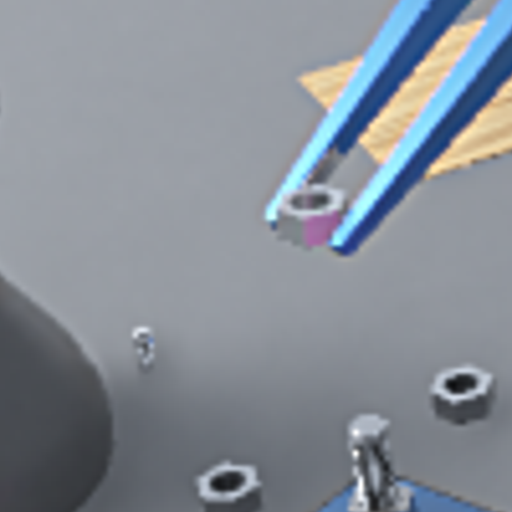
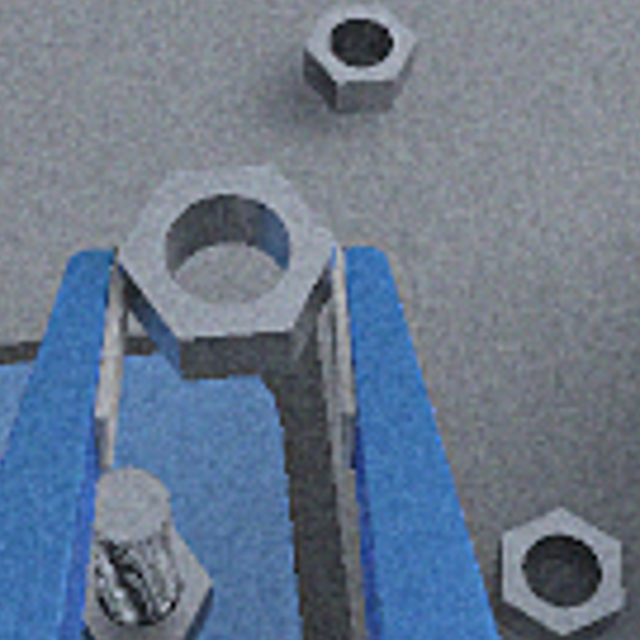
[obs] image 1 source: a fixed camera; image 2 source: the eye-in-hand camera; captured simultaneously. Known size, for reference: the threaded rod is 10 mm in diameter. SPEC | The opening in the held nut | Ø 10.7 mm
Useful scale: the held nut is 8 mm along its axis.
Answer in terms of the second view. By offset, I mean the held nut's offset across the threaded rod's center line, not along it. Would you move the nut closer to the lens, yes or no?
No
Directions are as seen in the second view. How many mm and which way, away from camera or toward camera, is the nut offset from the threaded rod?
5.6 mm toward the camera.
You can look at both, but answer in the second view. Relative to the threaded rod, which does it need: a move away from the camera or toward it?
away
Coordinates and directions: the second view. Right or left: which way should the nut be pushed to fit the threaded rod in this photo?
It should be pushed to the left.
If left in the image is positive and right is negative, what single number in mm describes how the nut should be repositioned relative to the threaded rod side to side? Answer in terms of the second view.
+11.8 mm
